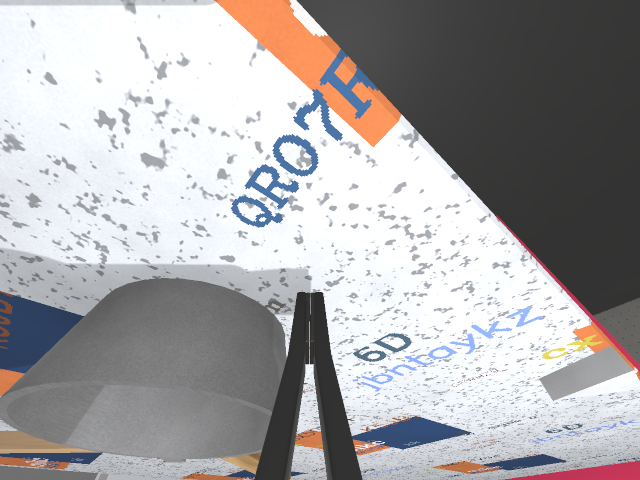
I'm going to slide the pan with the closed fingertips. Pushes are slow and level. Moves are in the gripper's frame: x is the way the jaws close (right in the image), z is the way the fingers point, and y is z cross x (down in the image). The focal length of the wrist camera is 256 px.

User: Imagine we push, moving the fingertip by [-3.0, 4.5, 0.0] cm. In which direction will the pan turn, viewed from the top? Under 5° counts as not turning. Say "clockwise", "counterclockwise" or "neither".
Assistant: clockwise

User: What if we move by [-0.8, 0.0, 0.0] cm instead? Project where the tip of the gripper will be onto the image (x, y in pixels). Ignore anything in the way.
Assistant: [292, 305]

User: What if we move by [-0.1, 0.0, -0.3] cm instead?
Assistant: [307, 310]

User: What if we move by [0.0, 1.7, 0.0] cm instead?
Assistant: [309, 326]
